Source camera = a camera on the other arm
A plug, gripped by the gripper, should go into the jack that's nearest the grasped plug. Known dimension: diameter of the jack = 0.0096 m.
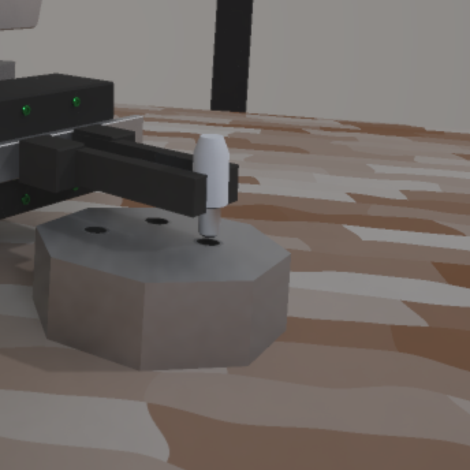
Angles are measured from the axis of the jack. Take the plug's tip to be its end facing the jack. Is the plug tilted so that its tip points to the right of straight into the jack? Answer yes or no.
yes
